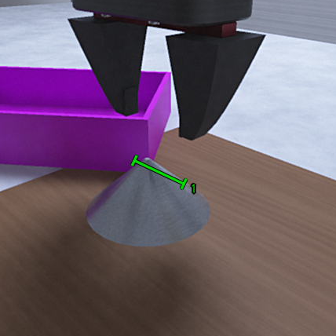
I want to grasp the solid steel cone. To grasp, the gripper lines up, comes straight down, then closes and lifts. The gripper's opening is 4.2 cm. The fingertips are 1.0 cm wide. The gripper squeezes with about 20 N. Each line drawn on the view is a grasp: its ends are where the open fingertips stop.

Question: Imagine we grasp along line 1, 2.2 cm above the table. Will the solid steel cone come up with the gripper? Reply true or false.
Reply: false
